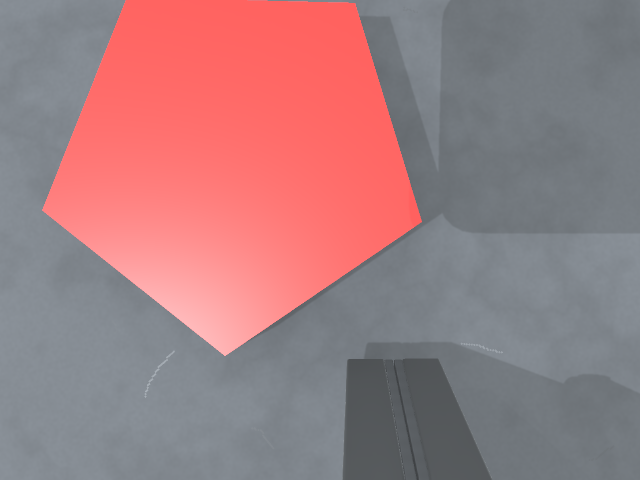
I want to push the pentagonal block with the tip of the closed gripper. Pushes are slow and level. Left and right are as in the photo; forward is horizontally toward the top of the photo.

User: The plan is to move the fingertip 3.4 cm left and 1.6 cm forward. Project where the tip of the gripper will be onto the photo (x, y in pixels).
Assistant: (176, 284)

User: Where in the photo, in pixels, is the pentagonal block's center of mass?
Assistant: (240, 164)

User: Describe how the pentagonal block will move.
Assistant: It slides, and turns clockwise by about 35° (seen from above).

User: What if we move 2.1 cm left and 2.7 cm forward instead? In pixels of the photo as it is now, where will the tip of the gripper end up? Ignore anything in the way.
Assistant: (256, 211)
